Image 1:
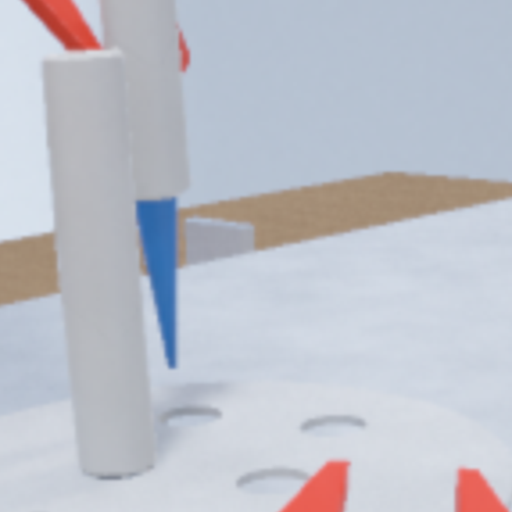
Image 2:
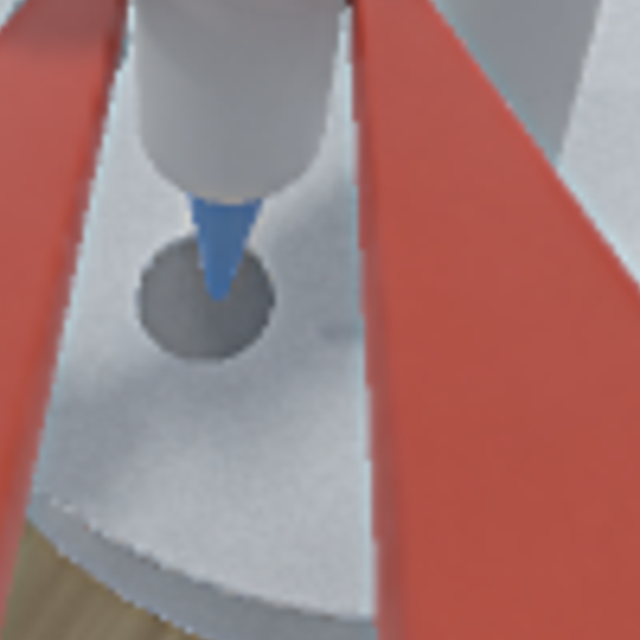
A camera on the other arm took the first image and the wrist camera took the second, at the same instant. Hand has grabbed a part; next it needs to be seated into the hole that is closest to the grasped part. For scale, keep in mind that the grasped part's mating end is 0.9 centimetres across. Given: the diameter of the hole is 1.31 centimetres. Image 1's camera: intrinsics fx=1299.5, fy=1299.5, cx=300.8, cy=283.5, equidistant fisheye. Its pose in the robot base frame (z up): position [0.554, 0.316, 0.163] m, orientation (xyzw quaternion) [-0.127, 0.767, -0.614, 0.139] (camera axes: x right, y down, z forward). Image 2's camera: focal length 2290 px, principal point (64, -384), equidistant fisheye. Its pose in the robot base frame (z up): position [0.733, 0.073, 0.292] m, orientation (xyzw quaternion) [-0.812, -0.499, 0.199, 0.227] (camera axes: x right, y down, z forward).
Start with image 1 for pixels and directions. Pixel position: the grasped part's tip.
(172, 367)

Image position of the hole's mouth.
(190, 416)

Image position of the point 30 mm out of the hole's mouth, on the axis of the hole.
(178, 270)

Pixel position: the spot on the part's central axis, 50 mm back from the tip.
(148, 121)

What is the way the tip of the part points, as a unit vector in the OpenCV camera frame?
[0.07, 0.96, 0.29]

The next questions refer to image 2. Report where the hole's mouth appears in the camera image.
(204, 297)

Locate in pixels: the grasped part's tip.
(218, 290)

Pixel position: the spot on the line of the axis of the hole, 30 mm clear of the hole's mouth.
(190, 187)

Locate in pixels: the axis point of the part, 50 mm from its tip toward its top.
(237, 37)

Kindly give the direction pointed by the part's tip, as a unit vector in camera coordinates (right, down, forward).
[0.03, 0.61, 0.79]

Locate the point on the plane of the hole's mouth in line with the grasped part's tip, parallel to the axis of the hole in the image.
(221, 322)

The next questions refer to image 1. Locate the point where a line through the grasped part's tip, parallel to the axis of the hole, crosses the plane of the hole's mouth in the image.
(176, 415)

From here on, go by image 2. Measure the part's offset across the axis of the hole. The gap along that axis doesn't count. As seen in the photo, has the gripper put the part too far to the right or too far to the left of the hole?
It has put it too far to the right.

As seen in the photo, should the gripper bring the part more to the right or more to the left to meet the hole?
It should bring it more to the left.

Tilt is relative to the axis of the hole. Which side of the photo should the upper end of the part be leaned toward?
The left.

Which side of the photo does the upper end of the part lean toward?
The right.

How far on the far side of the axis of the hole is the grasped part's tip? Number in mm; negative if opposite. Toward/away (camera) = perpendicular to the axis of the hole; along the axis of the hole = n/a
-2.8

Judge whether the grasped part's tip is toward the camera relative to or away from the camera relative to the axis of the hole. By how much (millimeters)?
Toward, 2.8 mm

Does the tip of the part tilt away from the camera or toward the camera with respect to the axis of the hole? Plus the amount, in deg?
Toward, 3 degrees

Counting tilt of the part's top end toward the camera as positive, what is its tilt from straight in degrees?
-3°

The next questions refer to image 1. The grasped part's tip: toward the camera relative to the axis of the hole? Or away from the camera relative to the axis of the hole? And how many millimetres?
Away, 1.2 mm

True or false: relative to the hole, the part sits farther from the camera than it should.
True

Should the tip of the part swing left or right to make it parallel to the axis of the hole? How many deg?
Left, 1 degree
